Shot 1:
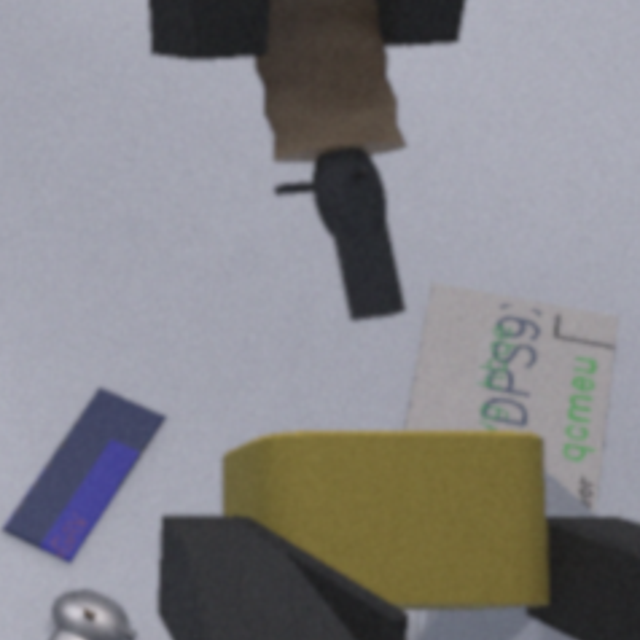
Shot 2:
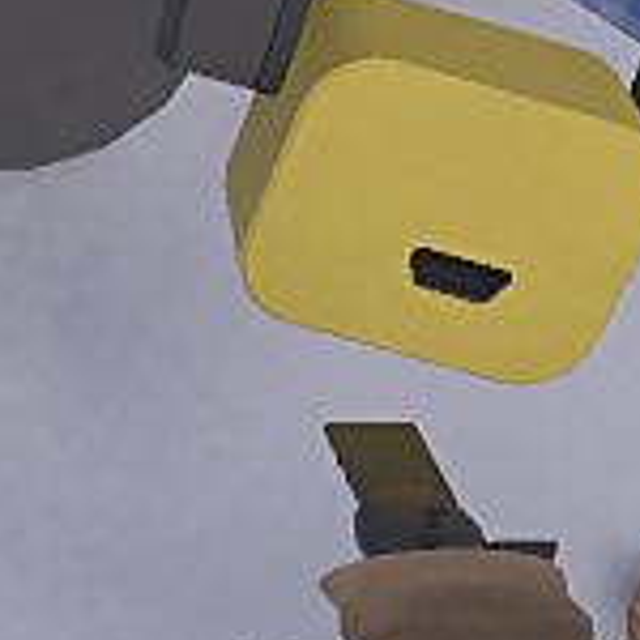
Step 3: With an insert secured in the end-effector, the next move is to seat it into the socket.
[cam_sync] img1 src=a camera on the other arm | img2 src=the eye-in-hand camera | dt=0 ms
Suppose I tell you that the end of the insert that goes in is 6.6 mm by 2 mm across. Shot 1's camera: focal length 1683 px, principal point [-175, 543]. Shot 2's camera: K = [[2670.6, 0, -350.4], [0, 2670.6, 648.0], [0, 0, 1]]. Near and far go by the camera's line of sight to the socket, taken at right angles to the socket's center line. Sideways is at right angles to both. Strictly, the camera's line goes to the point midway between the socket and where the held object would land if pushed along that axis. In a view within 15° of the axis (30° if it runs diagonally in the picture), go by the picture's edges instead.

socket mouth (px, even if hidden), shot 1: [346, 449]
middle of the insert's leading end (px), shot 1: [375, 317]
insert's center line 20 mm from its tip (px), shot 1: [337, 135]
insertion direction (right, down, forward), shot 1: [0.00, 1.00, -0.07]
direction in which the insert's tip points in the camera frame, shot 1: [0.17, 0.98, -0.09]
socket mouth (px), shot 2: [456, 277]
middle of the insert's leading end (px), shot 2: [366, 434]
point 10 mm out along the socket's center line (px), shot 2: [477, 337]
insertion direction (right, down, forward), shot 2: [0.11, -0.54, 0.84]
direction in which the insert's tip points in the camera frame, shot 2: [-0.05, -0.59, 0.80]
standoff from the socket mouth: 14.9 mm
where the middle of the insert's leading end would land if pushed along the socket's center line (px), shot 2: [342, 340]
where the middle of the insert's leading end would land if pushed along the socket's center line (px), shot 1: [378, 458]
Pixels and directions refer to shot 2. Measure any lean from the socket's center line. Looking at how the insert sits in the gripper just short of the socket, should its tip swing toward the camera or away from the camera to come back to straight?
Its tip should swing 7° away from the camera.
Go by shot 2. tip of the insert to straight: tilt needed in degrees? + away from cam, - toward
+7°
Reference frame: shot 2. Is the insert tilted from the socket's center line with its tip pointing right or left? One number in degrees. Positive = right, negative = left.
-7
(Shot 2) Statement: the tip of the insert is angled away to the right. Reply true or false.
false
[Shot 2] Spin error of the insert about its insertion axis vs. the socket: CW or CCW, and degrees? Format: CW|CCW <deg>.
CCW 14
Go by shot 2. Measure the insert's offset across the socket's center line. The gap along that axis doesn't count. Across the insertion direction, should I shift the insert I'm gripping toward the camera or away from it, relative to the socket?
I should shift it toward the camera.
